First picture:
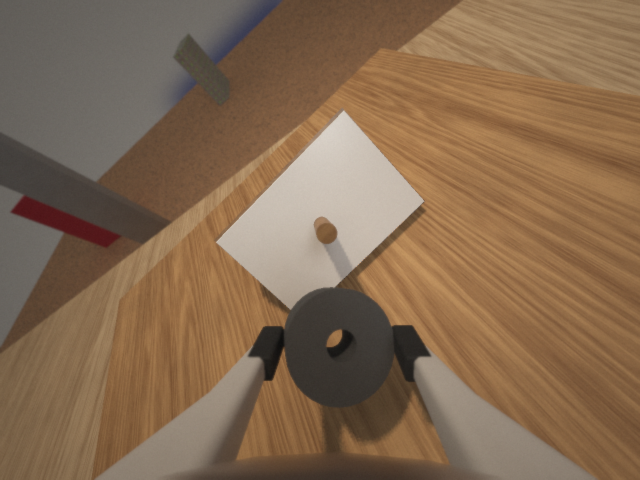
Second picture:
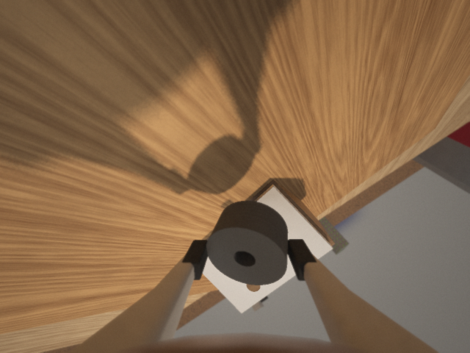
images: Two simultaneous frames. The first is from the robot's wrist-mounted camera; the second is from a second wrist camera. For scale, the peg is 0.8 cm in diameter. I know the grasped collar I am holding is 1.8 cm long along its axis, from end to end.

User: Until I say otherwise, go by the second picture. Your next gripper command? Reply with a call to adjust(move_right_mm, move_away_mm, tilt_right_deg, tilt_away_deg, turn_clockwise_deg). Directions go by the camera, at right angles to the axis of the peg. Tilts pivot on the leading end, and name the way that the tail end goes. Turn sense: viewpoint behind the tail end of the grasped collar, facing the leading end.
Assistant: adjust(3.6, 36.8, 5, -19, 0)
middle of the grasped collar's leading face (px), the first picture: x=329, y=333
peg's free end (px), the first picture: x=326, y=233
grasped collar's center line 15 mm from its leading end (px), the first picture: x=339, y=343
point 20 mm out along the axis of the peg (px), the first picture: x=332, y=242
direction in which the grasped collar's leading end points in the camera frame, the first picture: [-0.16, 0.16, 0.97]
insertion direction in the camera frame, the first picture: [-0.05, -0.16, 0.99]
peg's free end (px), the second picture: x=253, y=285
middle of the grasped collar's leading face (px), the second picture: x=252, y=228
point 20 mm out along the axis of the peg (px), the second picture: x=250, y=318
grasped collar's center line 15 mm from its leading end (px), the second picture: x=245, y=253
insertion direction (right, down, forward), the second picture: [0.16, -0.17, 0.97]
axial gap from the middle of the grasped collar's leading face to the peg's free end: 5.9 mm
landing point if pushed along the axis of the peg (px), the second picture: x=253, y=223
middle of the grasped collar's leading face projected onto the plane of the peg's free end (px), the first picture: x=328, y=325
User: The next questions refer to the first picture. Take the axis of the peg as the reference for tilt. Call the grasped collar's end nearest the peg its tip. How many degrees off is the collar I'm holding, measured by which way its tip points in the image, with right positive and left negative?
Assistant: -11°
